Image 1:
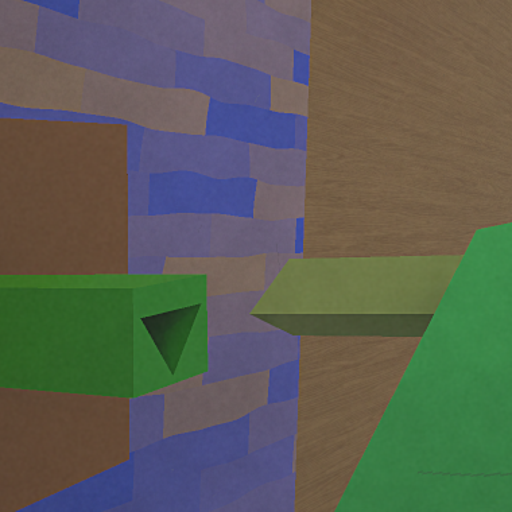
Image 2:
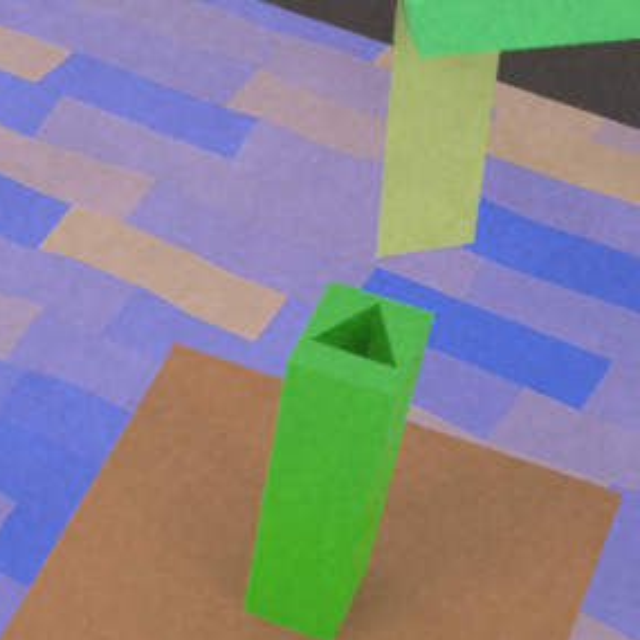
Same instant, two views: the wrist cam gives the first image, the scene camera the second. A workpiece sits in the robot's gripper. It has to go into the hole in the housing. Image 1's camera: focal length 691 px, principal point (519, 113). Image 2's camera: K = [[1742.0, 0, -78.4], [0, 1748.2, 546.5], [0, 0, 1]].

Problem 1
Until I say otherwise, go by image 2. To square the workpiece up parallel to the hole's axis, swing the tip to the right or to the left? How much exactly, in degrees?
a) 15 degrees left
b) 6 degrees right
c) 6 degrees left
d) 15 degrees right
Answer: c
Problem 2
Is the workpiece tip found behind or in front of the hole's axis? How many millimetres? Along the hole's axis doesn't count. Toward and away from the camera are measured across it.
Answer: 6 mm in front
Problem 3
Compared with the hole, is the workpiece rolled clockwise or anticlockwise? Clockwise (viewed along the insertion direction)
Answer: anticlockwise
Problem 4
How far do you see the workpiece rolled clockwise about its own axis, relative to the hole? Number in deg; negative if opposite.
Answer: -33
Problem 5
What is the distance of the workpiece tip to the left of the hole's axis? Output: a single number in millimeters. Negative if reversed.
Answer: -4
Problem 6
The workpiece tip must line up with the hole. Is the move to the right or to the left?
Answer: left
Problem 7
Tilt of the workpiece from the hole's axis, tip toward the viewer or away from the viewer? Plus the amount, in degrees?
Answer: 1 degree toward
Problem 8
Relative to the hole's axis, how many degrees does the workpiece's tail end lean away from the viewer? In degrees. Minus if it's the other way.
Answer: 1
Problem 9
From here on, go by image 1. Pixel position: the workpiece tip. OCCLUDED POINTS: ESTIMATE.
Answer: (278, 302)
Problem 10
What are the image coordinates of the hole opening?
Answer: (172, 332)
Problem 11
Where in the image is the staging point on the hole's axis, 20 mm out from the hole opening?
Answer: (276, 335)
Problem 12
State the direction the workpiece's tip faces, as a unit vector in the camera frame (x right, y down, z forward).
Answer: [-0.96, 0.07, 0.26]
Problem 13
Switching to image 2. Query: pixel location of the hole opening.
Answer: (361, 336)
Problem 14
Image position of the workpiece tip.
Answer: (417, 232)
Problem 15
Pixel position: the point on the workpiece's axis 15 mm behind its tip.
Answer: (428, 122)
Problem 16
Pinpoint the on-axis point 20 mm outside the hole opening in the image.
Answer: (387, 217)
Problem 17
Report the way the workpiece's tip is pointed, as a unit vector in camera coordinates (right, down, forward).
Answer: [0.14, 0.63, 0.76]
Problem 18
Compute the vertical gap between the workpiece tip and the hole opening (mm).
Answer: 24
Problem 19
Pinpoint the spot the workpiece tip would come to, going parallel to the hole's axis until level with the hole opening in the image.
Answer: (382, 378)
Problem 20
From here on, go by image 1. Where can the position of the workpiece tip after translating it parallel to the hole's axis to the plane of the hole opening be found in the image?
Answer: (146, 300)
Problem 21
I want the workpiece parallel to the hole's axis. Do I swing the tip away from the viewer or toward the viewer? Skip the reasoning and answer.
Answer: away
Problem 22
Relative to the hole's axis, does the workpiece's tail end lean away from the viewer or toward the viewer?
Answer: away
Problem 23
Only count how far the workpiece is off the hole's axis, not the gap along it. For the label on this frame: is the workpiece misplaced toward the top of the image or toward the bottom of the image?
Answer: Top
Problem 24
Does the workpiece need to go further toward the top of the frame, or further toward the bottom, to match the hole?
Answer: Further toward the bottom
